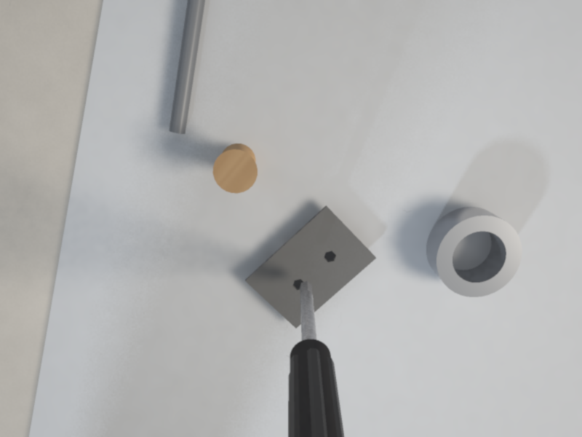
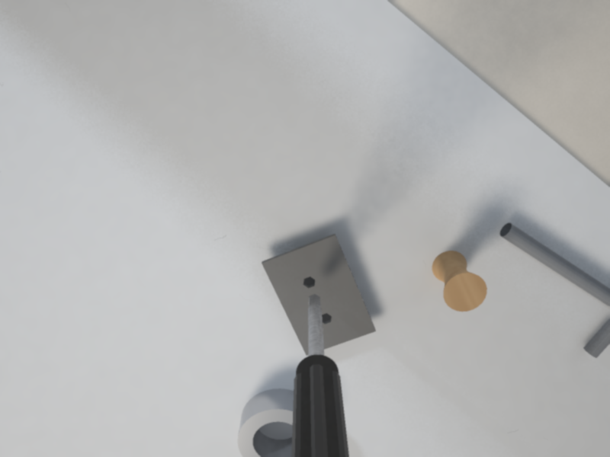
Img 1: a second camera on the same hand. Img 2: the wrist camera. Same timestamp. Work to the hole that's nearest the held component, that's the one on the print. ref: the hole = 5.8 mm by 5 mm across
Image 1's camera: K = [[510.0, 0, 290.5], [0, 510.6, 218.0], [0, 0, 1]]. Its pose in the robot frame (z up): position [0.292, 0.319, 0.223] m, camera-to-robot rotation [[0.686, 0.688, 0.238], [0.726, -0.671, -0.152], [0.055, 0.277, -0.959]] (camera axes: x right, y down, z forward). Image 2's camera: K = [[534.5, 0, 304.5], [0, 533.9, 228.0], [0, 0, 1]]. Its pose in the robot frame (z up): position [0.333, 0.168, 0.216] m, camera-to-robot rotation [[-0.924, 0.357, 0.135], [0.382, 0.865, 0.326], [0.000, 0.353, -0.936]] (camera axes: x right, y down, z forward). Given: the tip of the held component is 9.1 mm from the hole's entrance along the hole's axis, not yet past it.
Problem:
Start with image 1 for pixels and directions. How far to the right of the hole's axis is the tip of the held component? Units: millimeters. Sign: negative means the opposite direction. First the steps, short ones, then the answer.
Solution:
Leading end at (305, 286), hole at (298, 284)
Gap along the axis ≈ 9.1 mm
Pushed straight in, it lands at (304, 278)
Its miss has a component of 6.4 px to the right
Scale that way ≈ 2.18 px/mm
Offset = 6.4 / 2.18 = 2.9 mm
Answer: +2.9
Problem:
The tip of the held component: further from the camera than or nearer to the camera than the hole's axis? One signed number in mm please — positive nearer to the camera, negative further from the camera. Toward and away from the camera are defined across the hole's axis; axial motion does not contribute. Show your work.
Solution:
Image 1: leading end at (305, 286), hole at (298, 284)
Image 2: leading end at (314, 299), hole at (309, 282)
Let g be the gap along the axis, d the offset away from image 1's camera, and s the offset to the right in image 1
s ≈ 3.0 mm
In image 1 it looks 1.2 mm out along the axis: 0.4 g + 0.91 d - 0.01 s = 1.2
In image 2 it looks 7.1 mm out along the axis: 0.45 g - 0.18 d + 0.88 s = 7.1
Solving: g = 8.9 mm, d = -2.6 mm
Answer: +2.6
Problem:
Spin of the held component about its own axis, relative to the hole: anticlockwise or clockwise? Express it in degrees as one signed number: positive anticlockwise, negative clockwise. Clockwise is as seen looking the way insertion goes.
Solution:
+4
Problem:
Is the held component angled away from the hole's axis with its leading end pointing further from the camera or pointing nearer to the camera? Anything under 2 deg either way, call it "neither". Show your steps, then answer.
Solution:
If it were straight, the held component would be seen about 24° from end-on
It's seen about 25° from end-on
Its rear end leans 25 - 24 = 1° further from the camera, so its leading end points nearer to the camera
Answer: neither
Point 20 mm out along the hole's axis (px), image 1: (302, 303)
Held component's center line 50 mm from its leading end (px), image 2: (316, 363)
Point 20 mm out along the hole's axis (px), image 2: (309, 304)
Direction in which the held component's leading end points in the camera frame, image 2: [0.00, -0.30, 0.95]
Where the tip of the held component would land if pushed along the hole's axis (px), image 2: (314, 289)
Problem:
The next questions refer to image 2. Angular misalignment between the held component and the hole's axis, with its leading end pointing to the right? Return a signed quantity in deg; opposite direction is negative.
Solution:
0
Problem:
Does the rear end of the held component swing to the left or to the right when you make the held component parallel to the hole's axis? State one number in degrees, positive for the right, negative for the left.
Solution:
0
